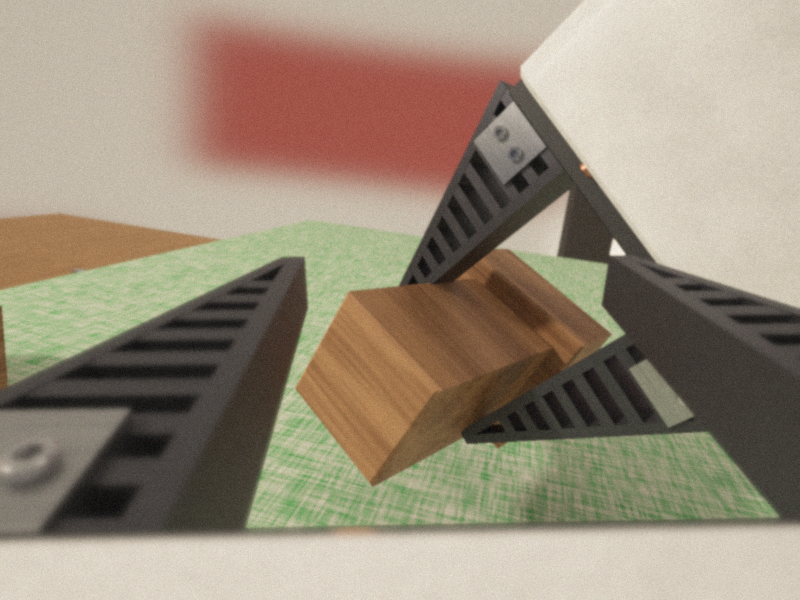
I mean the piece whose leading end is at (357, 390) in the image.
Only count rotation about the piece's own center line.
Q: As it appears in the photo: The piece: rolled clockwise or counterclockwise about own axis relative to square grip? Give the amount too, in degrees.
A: Counterclockwise, 17.3 deg

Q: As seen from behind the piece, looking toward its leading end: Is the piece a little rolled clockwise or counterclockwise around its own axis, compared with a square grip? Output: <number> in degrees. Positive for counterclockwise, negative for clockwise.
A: -17.3

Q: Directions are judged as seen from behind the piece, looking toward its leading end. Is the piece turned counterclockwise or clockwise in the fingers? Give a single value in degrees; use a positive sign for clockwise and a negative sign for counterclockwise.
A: 17.3
